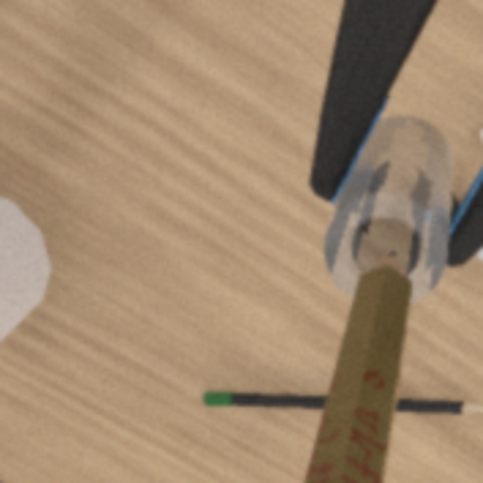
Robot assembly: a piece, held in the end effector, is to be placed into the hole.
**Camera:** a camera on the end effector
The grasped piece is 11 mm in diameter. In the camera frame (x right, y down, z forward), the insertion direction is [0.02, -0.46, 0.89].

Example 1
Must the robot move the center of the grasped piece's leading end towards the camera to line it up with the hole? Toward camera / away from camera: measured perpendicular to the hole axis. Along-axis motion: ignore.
no

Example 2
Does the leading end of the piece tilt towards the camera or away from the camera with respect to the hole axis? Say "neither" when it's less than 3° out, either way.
neither

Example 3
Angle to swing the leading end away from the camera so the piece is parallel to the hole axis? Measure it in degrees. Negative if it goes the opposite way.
0

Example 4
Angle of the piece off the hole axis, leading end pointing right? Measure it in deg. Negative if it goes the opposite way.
0

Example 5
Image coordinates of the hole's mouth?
(385,252)

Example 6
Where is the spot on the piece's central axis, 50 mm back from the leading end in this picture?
(369,366)

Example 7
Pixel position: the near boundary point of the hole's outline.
(392,220)

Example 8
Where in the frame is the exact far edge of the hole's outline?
(378,283)

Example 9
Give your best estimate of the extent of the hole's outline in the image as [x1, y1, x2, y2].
[350, 219, 419, 284]

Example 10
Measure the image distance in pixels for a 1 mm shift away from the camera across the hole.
4.6

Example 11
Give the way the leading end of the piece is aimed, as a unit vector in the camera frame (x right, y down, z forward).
[0.02, -0.46, 0.89]

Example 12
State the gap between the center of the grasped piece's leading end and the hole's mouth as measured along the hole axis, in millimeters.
10.1 mm

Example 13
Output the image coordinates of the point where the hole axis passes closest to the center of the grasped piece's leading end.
(381,270)

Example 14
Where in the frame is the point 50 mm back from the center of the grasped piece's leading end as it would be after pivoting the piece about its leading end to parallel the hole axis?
(370,366)

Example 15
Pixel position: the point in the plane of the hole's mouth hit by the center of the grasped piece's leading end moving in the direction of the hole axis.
(396,235)

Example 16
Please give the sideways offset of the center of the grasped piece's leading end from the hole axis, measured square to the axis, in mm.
4.3 mm
